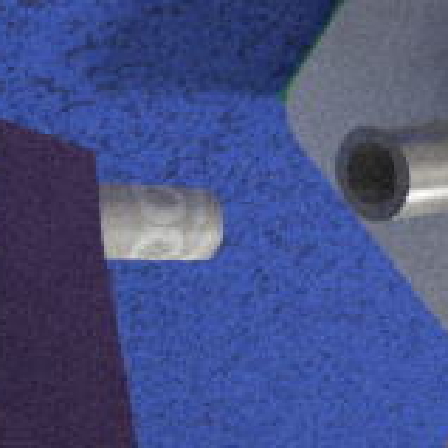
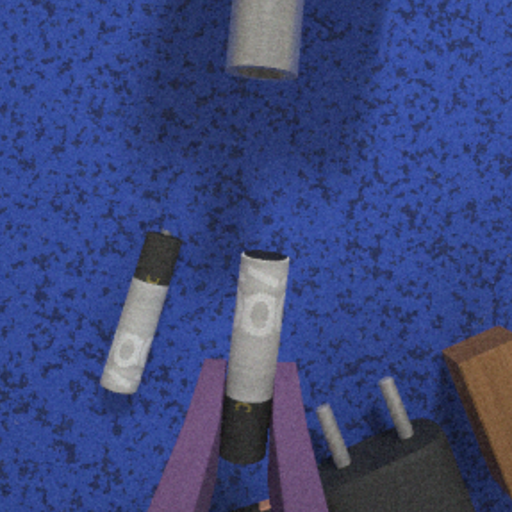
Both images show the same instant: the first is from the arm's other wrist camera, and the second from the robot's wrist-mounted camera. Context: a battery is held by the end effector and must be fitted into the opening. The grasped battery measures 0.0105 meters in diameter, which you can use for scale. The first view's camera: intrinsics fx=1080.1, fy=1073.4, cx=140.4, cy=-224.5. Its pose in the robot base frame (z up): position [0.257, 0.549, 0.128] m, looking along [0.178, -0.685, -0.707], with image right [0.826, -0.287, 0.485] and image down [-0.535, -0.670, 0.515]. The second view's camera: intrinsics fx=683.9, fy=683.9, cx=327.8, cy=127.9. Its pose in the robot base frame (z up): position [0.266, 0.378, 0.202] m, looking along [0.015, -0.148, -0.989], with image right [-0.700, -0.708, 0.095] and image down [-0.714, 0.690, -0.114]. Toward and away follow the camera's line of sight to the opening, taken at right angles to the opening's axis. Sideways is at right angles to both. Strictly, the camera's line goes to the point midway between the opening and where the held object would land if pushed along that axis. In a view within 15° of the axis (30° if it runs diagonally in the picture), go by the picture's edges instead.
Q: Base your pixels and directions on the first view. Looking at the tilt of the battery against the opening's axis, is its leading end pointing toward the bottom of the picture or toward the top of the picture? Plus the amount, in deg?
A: down, 8°
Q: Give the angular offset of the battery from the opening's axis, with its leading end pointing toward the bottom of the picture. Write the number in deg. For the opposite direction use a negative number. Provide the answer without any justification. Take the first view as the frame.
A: 8
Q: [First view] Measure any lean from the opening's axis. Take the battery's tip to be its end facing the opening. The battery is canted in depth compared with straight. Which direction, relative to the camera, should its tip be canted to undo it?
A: Away from the camera
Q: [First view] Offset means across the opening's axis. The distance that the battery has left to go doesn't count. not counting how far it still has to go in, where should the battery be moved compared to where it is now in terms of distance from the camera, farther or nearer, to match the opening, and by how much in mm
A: nearer, 2.5 mm
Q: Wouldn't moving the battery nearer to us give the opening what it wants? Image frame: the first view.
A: Yes
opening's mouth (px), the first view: [371, 173]
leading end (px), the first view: [203, 223]
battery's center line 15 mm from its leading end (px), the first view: [124, 220]
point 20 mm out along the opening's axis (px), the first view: [297, 182]
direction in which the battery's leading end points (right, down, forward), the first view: [0.80, 0.25, 0.54]
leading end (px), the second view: [265, 254]
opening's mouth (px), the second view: [261, 73]
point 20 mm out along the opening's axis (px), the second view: [253, 161]
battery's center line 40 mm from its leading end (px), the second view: [243, 435]
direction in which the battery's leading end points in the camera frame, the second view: [0.12, -0.99, -0.02]
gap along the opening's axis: 40.3 mm
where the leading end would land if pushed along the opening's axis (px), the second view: [281, 73]
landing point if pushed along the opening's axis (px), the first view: [365, 199]
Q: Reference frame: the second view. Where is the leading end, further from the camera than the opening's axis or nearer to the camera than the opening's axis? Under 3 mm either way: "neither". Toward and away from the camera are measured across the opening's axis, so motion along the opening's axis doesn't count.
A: neither
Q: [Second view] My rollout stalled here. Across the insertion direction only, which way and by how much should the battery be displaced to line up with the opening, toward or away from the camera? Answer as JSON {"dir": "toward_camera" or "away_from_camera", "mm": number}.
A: {"dir": "away_from_camera", "mm": 1.9}
